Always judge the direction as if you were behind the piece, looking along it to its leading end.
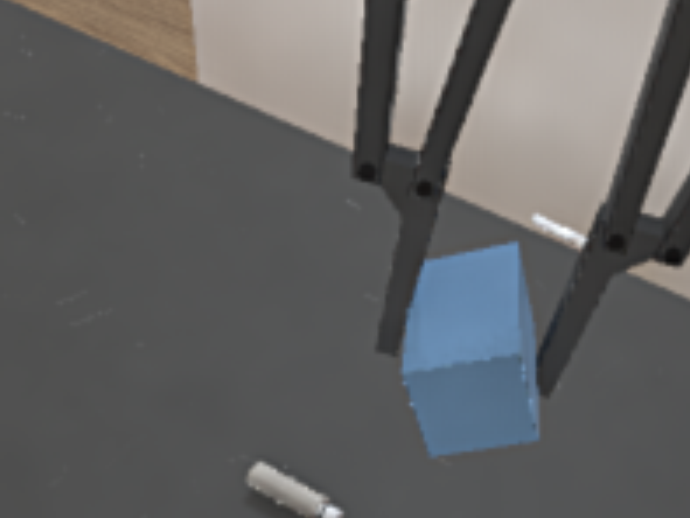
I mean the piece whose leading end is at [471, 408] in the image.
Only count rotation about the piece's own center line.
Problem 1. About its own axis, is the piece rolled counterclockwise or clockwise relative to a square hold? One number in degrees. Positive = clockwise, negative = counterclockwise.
28
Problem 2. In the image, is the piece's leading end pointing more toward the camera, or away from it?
Toward
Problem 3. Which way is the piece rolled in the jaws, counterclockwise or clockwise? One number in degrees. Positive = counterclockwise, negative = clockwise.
-28
